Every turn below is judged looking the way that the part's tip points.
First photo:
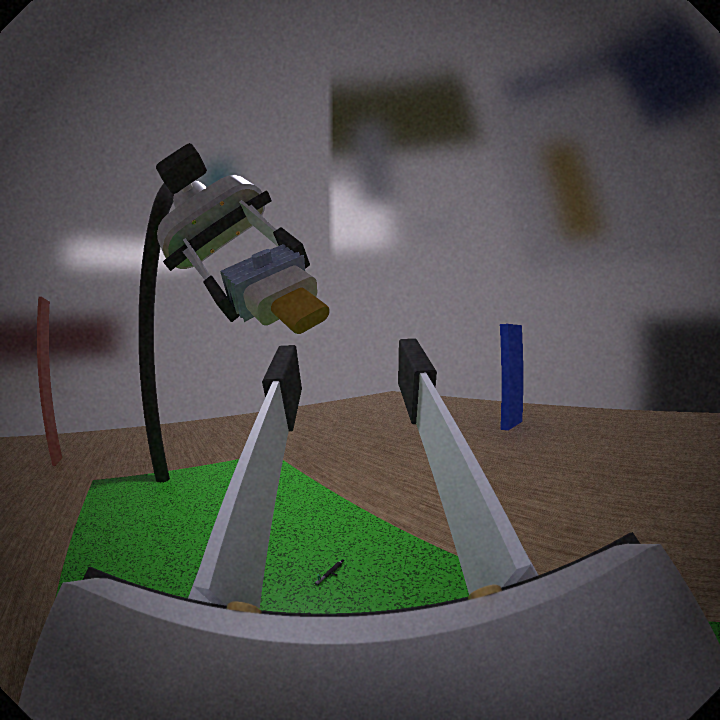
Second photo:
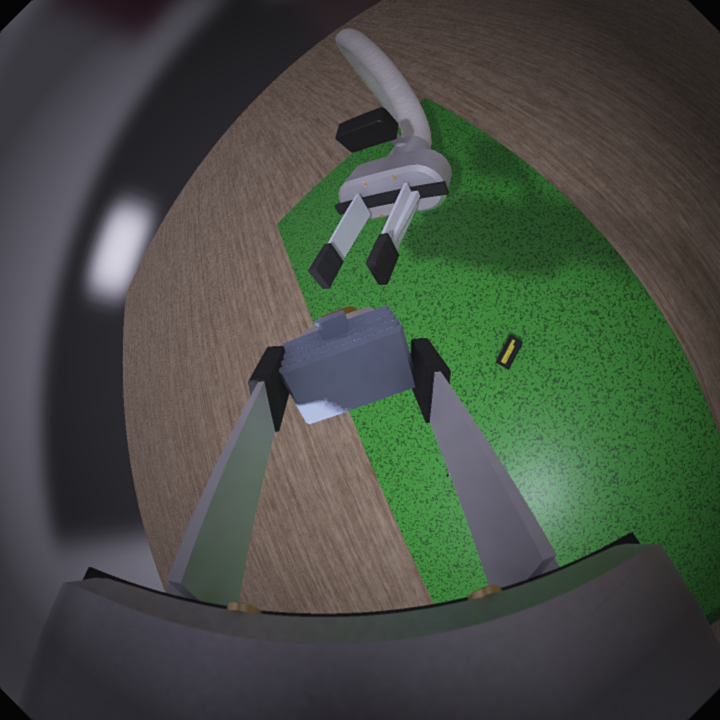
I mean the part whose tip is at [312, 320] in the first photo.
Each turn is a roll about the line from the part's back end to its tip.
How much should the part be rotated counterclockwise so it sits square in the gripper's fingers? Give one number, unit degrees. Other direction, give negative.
-16
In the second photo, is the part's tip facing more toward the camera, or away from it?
Away
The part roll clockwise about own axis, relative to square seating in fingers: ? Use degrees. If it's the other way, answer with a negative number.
-16
